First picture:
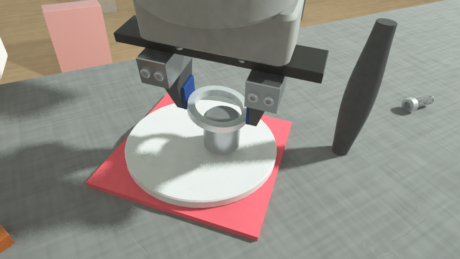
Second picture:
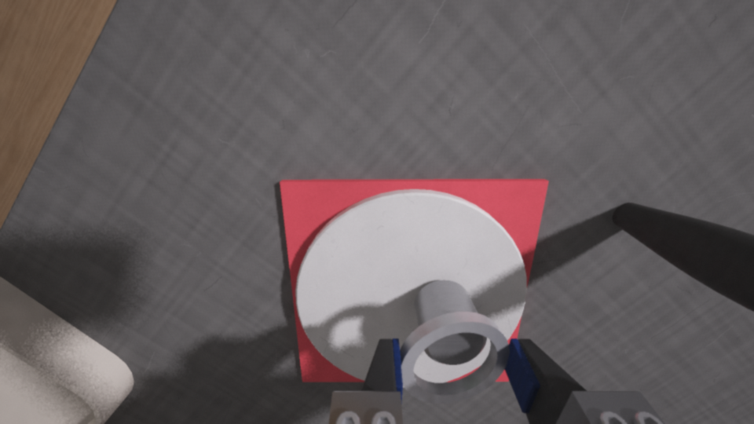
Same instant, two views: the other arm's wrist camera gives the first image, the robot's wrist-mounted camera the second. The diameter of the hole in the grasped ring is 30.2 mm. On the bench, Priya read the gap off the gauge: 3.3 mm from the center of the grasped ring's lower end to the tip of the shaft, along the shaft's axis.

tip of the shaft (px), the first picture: x=222, y=114
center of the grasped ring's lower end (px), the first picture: x=218, y=110
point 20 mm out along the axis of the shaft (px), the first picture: x=223, y=88
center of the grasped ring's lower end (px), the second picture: x=450, y=353
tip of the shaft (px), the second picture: x=455, y=343
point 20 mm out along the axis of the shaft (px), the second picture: x=472, y=393
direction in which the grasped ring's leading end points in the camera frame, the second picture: [-0.13, -0.40, 0.91]
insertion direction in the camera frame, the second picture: [0.00, -0.34, 0.94]
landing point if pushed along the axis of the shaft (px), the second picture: x=448, y=346
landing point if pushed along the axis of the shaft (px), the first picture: x=218, y=115

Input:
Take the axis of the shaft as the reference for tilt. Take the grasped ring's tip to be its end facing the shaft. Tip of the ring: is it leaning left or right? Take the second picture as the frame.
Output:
Left.

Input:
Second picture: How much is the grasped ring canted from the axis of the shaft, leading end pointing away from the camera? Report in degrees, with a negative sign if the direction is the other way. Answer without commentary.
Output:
-6
